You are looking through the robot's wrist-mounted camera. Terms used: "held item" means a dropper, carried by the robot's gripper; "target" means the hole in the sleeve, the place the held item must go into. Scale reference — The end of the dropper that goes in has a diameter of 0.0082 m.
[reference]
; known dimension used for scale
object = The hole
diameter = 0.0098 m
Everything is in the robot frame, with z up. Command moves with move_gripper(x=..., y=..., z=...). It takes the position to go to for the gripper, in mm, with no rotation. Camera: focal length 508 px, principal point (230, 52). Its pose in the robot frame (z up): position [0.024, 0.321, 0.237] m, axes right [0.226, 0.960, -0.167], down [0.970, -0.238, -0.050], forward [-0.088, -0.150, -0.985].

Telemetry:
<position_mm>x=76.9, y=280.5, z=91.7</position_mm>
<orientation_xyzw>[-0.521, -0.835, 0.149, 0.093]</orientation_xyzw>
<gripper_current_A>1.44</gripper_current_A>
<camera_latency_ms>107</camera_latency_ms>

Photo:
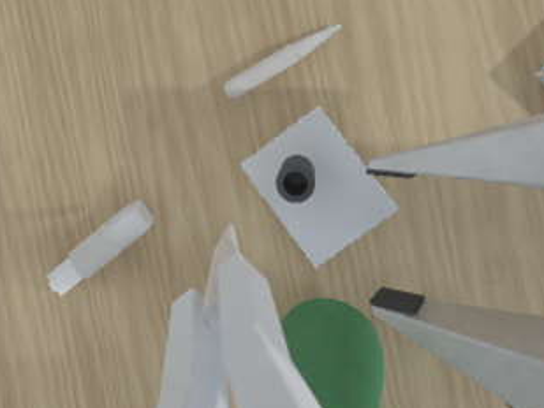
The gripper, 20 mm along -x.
move_gripper(x=56.9, y=280.5, z=91.7)
